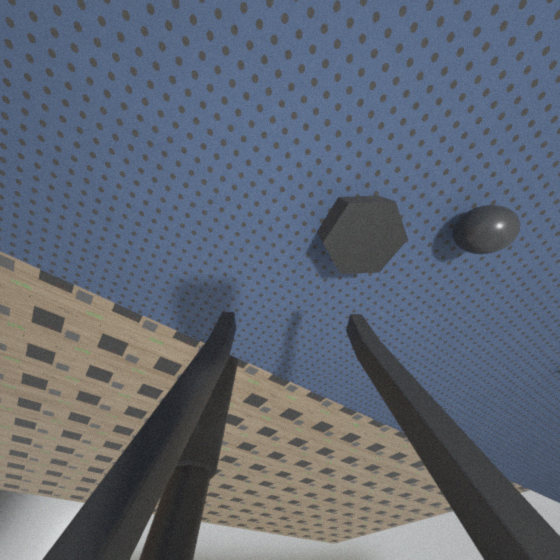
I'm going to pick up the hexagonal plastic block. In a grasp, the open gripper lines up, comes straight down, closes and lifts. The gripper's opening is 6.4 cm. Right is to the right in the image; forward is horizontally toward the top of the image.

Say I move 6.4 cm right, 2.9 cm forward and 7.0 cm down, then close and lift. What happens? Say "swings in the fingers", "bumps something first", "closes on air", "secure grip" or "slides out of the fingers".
bumps something first

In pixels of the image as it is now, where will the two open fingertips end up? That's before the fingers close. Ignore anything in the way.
(327, 233) and (407, 235)

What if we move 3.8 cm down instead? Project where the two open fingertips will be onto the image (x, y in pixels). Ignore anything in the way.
(244, 286) and (332, 287)

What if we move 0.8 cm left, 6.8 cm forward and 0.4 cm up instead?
(194, 192) and (359, 197)

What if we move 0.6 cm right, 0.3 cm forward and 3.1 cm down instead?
(251, 287) and (343, 289)

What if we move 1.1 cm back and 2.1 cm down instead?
(242, 312) and (335, 314)

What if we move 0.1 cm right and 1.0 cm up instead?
(233, 334) and (355, 336)

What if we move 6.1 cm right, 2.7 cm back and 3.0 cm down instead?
(326, 321) and (409, 323)

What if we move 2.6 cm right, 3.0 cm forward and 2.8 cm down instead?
(280, 252) and (384, 254)

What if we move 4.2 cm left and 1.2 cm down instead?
(171, 308) and (275, 310)
